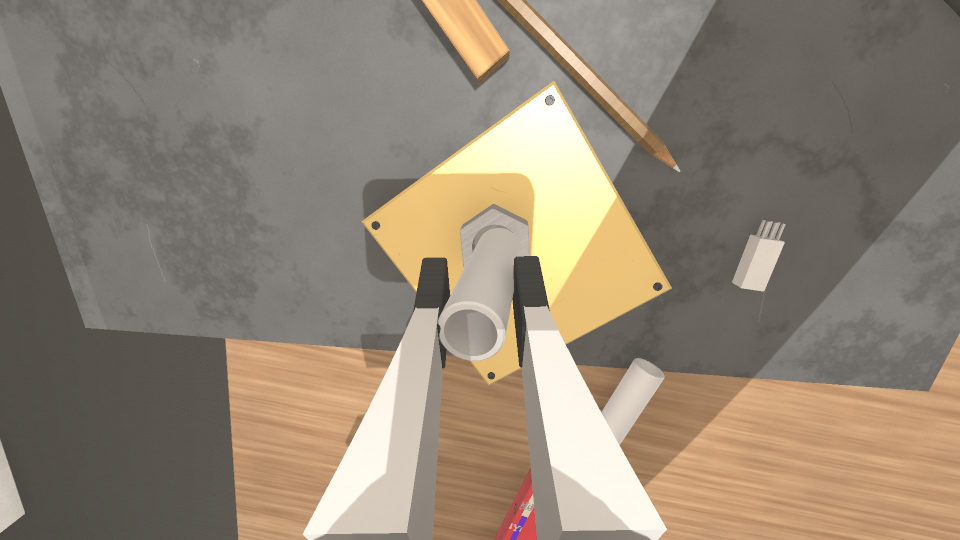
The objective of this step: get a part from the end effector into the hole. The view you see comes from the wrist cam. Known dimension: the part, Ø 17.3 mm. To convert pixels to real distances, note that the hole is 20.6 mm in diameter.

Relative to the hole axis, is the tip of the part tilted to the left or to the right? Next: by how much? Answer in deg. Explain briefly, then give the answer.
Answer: Tip at (499, 248)
50 mm back along its center line: (478, 310)
If it were straight, that would be at (494, 300)
The difference has a component of 15.3 px to the left
At about 3.66 px/mm, that's 15.3 / 3.66 = 4.2 mm
Its tail end leans asin(4.2 / 50) = 5° that way, so its tip points to the right
So: 5° right

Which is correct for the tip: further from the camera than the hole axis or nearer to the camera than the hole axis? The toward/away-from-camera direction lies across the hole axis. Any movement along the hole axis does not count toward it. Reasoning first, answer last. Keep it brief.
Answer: Tip at (499, 248), hole at (495, 247)
Gap along the axis ≈ 17.7 mm
Pushed straight in, it lands at (500, 237)
Its miss has a component of 10.2 px nearer to the camera
Scale that way ≈ 2.18 px/mm
Offset = 10.2 / 2.18 = 4.7 mm
So: Nearer

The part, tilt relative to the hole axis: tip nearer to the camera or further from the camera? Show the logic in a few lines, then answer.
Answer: If it were straight, the part would be seen about 16° from end-on
It's seen about 21° from end-on
Its tail end leans 21 - 16 = 5° further from the camera, so its tip points nearer to the camera
So: Nearer
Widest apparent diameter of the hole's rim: 46 px
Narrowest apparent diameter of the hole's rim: 44 px
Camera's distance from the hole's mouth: 16.7 cm
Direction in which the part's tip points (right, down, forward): [0.16, -0.39, 0.91]
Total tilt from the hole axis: 6°
